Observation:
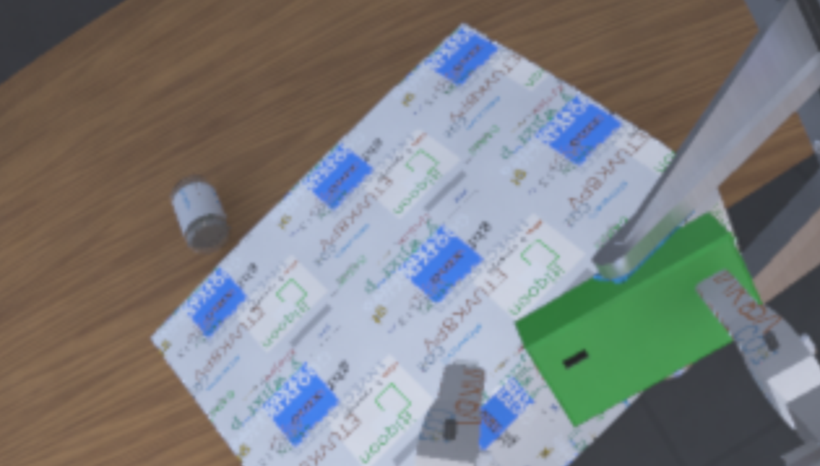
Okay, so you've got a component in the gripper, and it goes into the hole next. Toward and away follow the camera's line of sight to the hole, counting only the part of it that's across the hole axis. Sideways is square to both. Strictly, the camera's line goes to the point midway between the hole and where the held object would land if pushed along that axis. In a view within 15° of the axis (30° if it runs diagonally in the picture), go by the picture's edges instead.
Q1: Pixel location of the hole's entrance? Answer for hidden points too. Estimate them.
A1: (575, 359)

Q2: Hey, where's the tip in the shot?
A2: (466, 363)

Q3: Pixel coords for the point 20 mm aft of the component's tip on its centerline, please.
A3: (459, 400)

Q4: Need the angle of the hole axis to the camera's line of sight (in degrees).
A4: 30

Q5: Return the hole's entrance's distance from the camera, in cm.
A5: 24.8 cm

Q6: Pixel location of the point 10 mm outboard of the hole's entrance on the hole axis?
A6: (585, 379)

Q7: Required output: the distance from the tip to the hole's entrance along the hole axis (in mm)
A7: 8

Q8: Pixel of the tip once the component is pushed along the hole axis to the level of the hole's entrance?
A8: (462, 348)

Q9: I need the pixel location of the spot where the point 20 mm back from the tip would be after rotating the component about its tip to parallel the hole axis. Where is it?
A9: (479, 407)

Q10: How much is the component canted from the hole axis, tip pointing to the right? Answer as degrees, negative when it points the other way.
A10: 9

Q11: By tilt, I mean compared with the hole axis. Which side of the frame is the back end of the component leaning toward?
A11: Left

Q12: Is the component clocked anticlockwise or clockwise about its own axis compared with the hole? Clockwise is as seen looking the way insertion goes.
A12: Clockwise

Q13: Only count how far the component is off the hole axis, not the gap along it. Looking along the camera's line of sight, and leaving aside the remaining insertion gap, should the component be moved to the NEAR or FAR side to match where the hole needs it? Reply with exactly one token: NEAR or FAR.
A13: FAR

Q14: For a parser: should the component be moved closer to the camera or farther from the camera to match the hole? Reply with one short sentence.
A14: It should be moved farther from the camera.

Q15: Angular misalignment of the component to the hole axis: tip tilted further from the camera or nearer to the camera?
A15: Further

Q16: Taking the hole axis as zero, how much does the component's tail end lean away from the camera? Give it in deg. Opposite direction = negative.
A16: -9

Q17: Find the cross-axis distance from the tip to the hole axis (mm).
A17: 28
